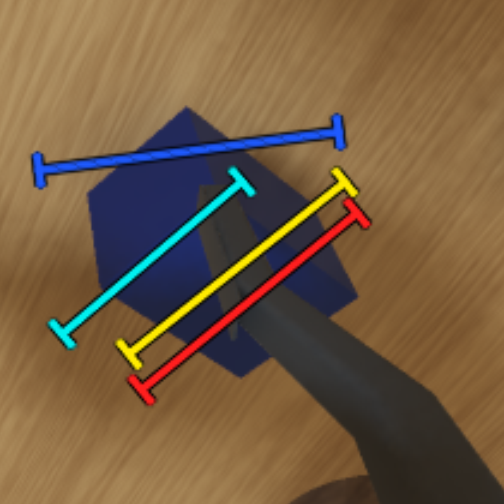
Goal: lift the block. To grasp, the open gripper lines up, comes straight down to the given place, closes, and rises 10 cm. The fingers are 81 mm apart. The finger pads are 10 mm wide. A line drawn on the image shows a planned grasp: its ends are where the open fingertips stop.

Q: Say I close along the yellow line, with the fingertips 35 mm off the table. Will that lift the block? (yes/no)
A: yes
